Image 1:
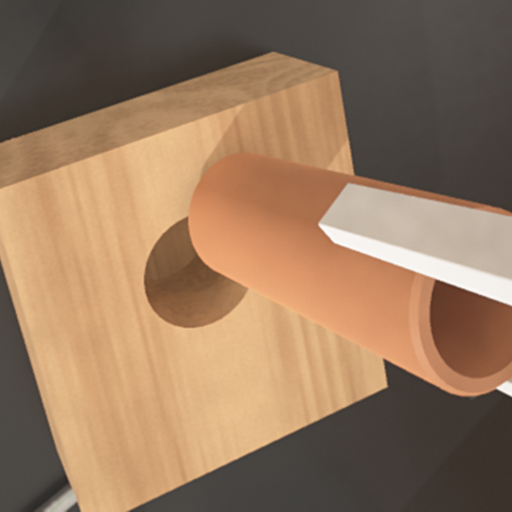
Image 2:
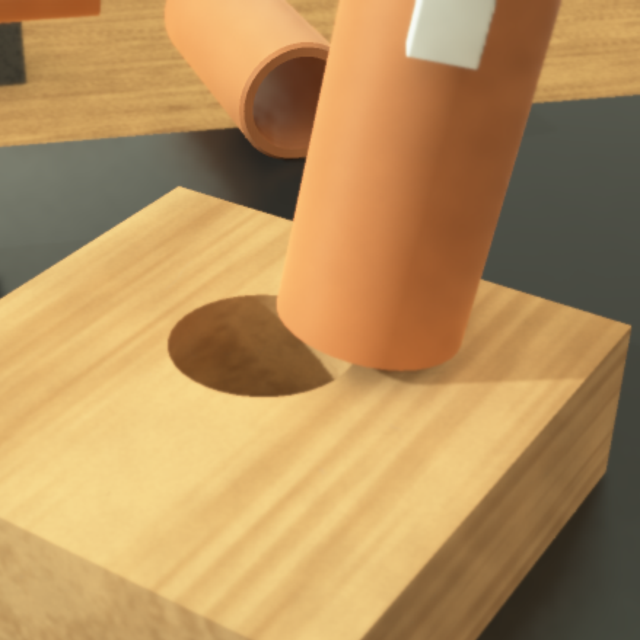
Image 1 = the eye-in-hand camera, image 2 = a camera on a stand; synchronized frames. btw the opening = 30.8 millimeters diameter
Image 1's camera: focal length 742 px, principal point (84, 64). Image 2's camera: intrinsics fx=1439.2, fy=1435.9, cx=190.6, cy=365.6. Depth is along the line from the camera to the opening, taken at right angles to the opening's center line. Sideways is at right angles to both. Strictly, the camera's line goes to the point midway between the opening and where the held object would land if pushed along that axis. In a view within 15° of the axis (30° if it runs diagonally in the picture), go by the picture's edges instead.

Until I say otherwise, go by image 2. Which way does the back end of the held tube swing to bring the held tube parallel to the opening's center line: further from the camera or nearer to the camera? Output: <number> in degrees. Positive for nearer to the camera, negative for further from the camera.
+3
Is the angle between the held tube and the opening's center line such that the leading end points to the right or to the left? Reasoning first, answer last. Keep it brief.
Leading end at (369, 319)
30 mm back along its center line: (411, 150)
If it were straight, that would be at (379, 150)
The difference has a component of 32.9 px to the right
At about 6.67 px/mm, that's 32.9 / 6.67 = 4.9 mm
Its back end leans asin(4.9 / 30) = 9° that way, so its leading end points to the left
Final answer: Left
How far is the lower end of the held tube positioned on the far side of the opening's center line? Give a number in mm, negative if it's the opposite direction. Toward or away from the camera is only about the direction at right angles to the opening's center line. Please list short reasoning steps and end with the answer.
Image 2: leading end at (369, 319), opening at (262, 343)
Image 1: leading end at (242, 214), opening at (201, 270)
Let g be the gap along the axis, d the offset away from image 2's camera, and s the offset to the right in image 2
s ≈ 17.2 mm
In image 2 it looks 4.0 mm out along the axis: 0.84 g + 0.54 d - 0.02 s = 4.0
In image 1 it looks -1.9 mm out along the axis: 0.59 g - 0.8 d - 0.02 s = -1.9
Solving: g = 2.7 mm, d = 3.9 mm
Final answer: +3.9
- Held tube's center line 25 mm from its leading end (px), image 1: (308, 238)
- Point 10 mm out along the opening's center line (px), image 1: (219, 289)
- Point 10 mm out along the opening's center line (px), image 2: (262, 290)
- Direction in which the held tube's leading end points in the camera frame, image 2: [-0.15, 0.84, 0.52]
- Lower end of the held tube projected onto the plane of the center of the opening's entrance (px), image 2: (368, 333)
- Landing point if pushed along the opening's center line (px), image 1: (237, 210)
